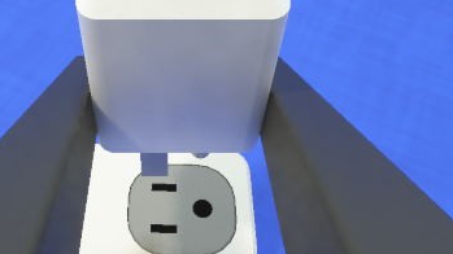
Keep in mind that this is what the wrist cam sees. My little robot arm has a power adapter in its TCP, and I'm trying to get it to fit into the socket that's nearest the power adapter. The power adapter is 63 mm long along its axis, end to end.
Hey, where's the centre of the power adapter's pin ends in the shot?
[176, 151]
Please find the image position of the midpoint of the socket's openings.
[181, 208]
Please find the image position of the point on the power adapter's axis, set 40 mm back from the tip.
[179, 45]
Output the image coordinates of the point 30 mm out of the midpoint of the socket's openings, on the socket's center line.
[189, 154]
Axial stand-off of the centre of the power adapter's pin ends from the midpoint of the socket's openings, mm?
30.7 mm
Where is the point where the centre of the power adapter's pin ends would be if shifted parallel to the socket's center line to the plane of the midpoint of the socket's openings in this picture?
[170, 206]
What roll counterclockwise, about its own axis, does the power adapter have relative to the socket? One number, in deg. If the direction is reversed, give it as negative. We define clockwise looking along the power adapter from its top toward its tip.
0
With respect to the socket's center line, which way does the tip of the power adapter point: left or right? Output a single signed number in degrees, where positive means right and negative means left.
2
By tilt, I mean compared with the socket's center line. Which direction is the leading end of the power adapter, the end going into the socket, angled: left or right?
right
